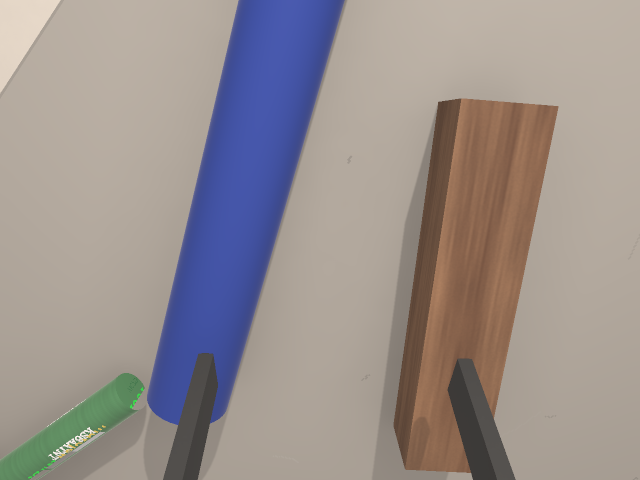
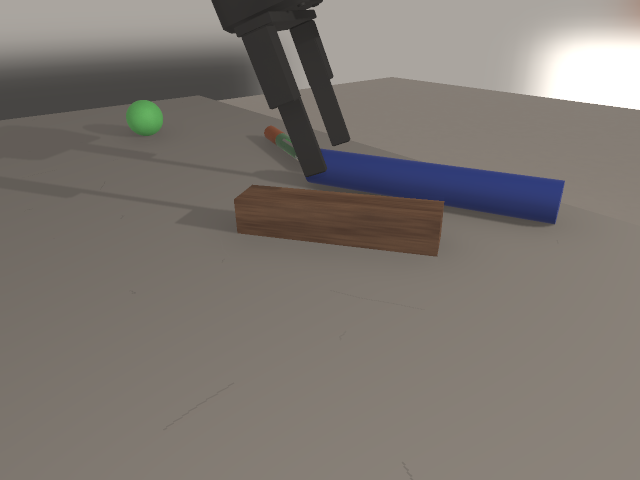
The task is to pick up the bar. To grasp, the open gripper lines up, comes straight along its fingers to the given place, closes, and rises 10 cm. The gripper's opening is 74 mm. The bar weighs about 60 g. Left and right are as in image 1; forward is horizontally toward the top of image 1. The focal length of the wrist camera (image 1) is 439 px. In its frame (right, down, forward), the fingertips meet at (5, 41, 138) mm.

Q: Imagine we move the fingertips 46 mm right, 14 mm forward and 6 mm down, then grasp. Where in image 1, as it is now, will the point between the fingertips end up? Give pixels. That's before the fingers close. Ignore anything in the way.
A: (478, 318)

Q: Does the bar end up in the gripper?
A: No
